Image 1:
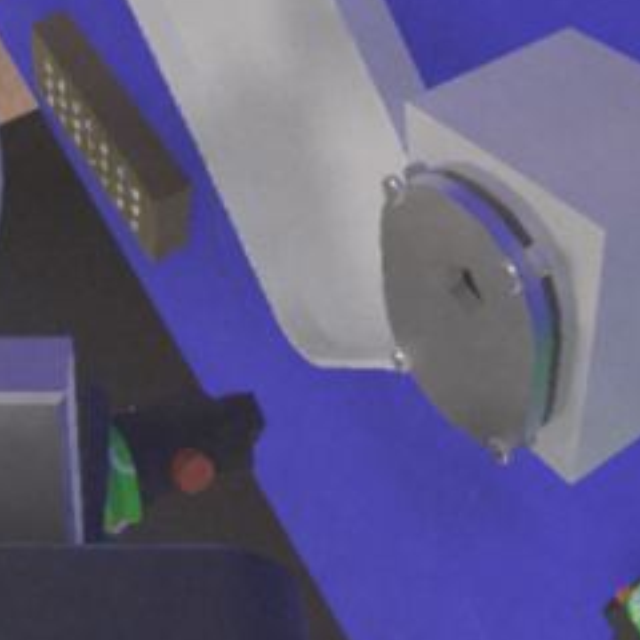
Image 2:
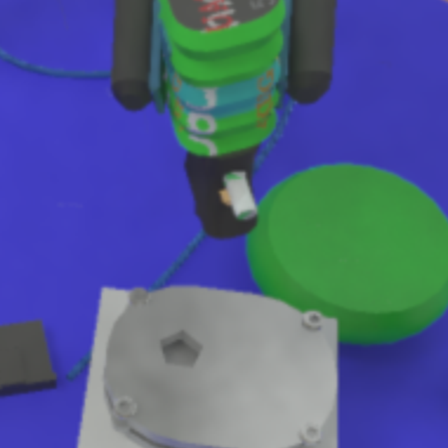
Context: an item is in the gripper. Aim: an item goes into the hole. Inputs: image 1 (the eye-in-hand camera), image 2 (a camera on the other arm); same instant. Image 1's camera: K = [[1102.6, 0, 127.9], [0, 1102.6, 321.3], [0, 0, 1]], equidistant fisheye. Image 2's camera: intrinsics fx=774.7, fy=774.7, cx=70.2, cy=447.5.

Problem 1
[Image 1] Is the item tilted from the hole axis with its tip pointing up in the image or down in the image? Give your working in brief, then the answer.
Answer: Tip at (251, 413)
20 mm back along its center line: (127, 457)
If it were straight, that would be at (131, 478)
The difference has a component of 20.0 px up in the image
At about 7.18 px/mm, that's 20.0 / 7.18 = 2.8 mm
Its back end leans asin(2.8 / 20) = 8° that way, so its tip points down in the image
=> down

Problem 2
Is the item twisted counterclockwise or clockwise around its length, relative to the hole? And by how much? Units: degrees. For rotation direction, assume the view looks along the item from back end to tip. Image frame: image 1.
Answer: 17° counterclockwise

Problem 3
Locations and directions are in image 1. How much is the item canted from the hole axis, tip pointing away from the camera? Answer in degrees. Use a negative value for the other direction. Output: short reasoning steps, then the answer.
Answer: If it were straight, the item would be seen about 73° from end-on
It's seen about 65° from end-on
Its back end leans 73 - 65 = 8° closer to the camera, so its tip points farther from the camera
=> 8

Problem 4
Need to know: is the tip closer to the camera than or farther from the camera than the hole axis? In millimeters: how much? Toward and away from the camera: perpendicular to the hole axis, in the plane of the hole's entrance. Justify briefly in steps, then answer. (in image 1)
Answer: Image 1: tip at (251, 413), hole at (462, 288)
Image 2: tip at (220, 215), hole at (181, 349)
Let g be the gap along the axis, d the offset away from image 1's camera, and s the offset downward in image 1
s ≈ 1.2 mm
In image 1 it looks 35.1 mm out along the axis: 0.87 g + 0.49 d = 35.1
In image 2 it looks 0.0 mm across the axis (right is positive): 0.85 d + 0.52 s = 0.0
Solving: g = 40.8 mm, d = -0.7 mm
=> 0.7 mm closer

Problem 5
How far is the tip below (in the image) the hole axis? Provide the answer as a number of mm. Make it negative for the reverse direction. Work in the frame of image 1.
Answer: 1.2
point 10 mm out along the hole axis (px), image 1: (414, 315)
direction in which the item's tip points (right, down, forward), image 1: [0.90, -0.27, 0.35]
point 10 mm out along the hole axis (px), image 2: (188, 323)
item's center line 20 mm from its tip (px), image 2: (219, 121)
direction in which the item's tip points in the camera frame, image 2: [0.18, 0.42, 0.89]
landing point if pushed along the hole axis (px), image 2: (182, 344)
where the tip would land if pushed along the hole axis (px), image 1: (468, 293)

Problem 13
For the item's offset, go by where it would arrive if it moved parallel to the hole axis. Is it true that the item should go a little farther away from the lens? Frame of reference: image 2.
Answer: No

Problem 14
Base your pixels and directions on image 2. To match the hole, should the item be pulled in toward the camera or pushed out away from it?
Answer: Pulled in
